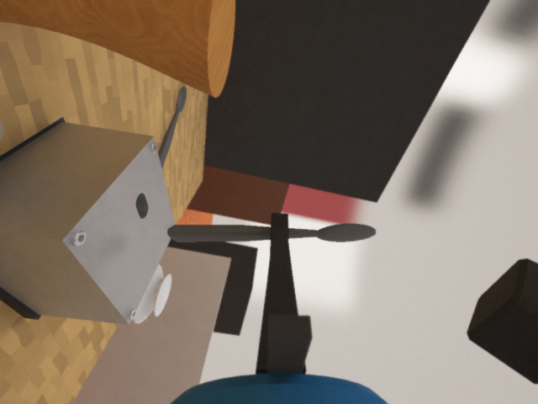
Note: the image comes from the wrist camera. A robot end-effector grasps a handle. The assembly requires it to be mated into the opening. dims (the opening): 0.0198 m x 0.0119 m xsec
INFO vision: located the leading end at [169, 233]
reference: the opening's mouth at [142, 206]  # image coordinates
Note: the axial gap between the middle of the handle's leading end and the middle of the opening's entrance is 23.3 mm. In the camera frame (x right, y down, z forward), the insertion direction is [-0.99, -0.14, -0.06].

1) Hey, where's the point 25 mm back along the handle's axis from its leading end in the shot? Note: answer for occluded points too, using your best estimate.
[209, 233]
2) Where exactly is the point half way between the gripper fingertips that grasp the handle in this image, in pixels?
[278, 228]
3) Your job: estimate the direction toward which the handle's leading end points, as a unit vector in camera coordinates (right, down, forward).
[-1.00, -0.01, -0.07]
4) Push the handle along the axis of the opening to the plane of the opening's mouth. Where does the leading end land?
[133, 228]
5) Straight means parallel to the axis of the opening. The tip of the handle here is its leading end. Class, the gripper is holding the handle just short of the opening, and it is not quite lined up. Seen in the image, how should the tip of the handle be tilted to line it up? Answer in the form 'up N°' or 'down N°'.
up 8°
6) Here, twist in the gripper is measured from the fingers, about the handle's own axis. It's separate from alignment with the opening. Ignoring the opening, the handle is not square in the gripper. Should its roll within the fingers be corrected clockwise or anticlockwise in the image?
Clockwise
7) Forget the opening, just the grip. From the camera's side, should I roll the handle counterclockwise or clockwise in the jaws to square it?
clockwise
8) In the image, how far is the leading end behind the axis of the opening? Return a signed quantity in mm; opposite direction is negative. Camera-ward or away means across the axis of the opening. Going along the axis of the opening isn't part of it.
-5.4
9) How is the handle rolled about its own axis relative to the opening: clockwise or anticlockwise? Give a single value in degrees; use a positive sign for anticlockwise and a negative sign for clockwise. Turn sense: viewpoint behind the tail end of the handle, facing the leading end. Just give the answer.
14
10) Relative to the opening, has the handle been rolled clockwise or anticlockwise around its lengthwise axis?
Anticlockwise
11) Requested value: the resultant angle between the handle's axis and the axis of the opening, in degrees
8
